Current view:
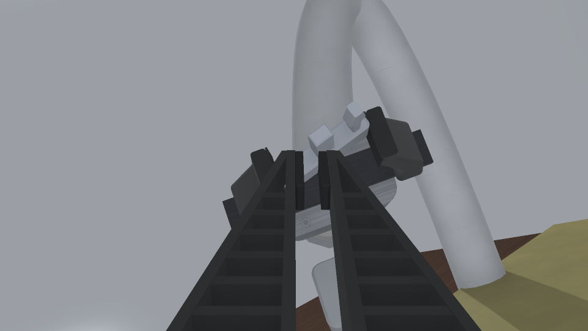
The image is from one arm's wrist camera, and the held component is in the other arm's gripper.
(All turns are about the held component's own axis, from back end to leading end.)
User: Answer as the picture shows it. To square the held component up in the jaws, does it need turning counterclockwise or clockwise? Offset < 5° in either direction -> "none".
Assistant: Clockwise
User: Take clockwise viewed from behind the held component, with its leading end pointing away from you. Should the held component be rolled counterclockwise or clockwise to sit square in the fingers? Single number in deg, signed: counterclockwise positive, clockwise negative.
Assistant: 17
